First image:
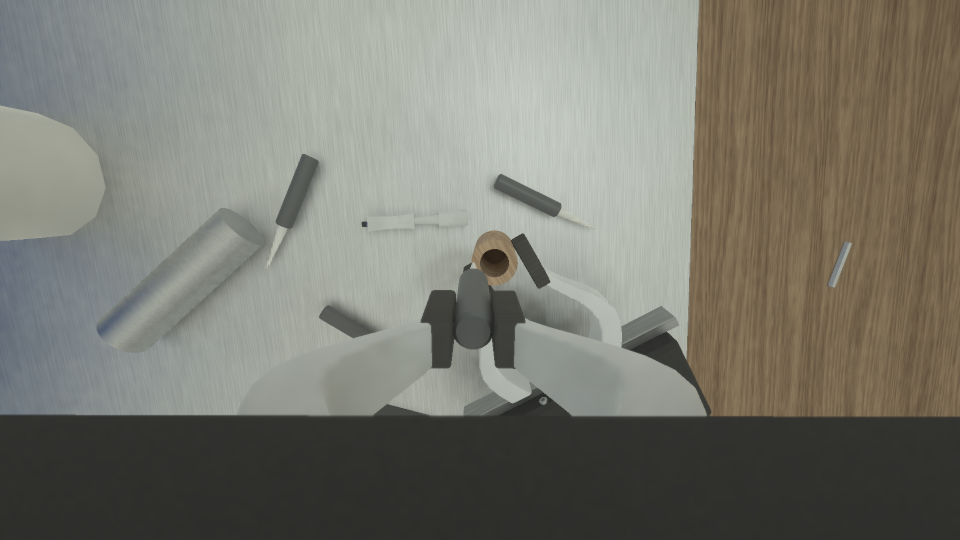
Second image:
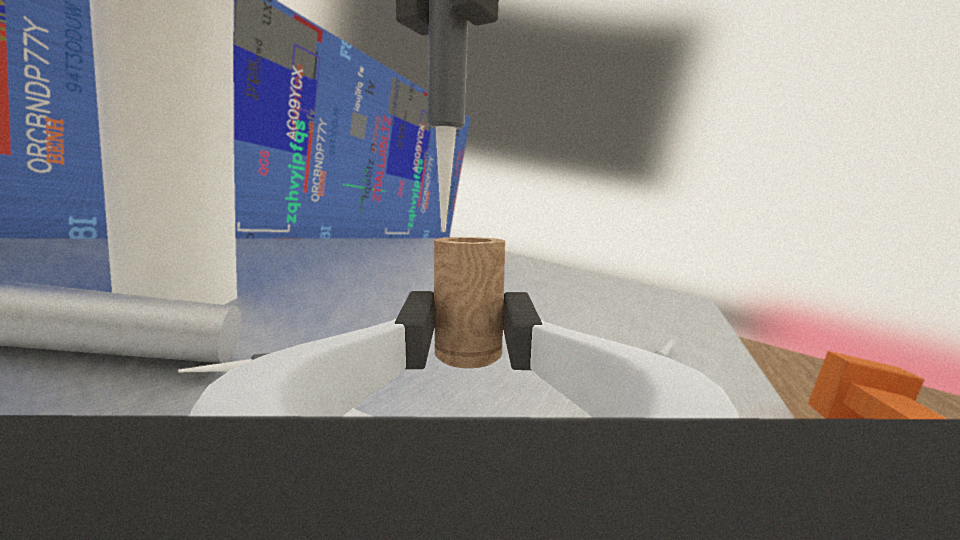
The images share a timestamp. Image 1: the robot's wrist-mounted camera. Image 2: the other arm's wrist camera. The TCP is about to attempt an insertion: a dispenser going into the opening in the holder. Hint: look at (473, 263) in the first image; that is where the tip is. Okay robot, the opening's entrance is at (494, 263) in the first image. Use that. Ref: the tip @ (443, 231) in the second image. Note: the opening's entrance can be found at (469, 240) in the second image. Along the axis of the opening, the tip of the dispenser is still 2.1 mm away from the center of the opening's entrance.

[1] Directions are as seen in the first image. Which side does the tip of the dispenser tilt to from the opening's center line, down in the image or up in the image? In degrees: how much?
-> Up, 1 deg
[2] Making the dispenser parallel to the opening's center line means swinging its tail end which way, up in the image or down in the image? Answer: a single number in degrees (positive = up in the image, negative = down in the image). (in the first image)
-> 1
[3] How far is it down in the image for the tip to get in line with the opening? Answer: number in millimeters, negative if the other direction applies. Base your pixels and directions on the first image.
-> 0.1
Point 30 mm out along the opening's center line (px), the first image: (494, 278)
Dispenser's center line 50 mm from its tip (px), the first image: (473, 296)
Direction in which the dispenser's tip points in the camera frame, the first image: [0.00, -0.26, 0.97]
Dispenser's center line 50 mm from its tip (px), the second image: (447, 60)
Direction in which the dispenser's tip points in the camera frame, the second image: [-0.04, 0.97, 0.23]
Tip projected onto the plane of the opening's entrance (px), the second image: (443, 238)
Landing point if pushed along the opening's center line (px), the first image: (473, 262)
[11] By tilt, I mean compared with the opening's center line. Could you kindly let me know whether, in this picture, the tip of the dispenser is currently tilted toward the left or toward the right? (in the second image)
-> The tip is tilted toward the left.
